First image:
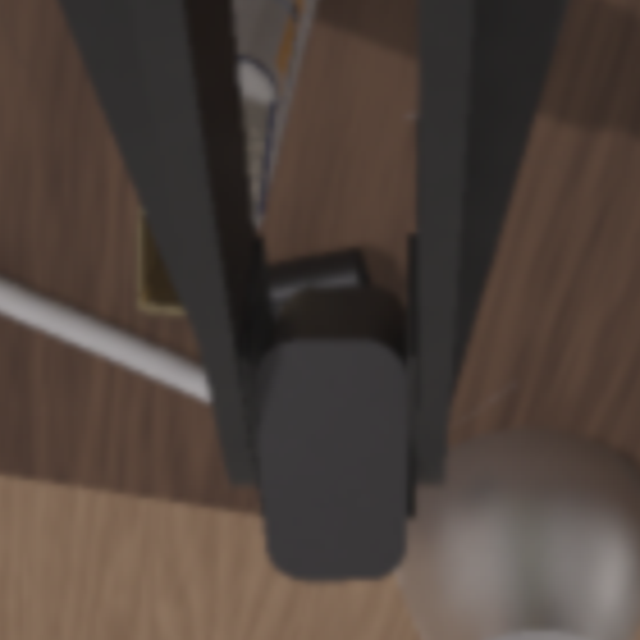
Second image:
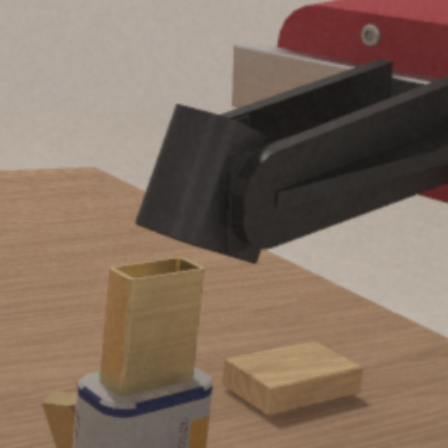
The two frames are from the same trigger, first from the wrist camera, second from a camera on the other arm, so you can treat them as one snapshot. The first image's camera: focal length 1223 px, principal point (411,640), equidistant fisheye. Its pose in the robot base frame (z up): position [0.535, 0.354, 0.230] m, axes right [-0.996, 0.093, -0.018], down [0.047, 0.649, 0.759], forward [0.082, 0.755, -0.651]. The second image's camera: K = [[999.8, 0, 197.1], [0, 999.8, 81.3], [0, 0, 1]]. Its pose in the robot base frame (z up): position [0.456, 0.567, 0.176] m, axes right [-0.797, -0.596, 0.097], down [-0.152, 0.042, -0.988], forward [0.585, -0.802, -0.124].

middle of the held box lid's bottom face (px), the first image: (344,391)
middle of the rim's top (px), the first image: (173,247)
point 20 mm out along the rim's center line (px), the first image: (138,354)
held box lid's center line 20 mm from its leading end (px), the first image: (333,461)
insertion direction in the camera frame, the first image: [0.02, -0.76, 0.65]
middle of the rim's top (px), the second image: (157,267)
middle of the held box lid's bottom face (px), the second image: (196,244)
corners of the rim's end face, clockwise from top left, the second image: (106,267), (182,256), (207,268), (130,280)
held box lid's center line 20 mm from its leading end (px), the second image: (234,133)
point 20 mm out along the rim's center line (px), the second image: (167,166)
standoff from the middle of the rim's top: 11 mm
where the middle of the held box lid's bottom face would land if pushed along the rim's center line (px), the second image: (190,309)
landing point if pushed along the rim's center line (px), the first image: (350,330)
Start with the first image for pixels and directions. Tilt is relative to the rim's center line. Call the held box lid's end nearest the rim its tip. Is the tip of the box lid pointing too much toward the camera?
No
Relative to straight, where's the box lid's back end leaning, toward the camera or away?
It's leaning toward the camera.
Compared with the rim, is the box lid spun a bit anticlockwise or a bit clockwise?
anticlockwise
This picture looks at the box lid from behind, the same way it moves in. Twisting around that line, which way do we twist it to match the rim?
Clockwise.
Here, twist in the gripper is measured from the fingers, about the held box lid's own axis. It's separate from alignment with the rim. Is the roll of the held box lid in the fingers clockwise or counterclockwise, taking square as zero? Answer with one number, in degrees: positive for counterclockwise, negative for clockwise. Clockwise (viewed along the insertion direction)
0
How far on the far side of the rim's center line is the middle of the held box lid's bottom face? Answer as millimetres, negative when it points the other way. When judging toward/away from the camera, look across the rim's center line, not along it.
+6
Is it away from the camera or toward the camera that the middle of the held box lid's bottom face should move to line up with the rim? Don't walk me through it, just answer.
toward
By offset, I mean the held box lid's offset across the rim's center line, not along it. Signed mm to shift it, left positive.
21 mm
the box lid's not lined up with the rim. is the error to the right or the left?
to the right
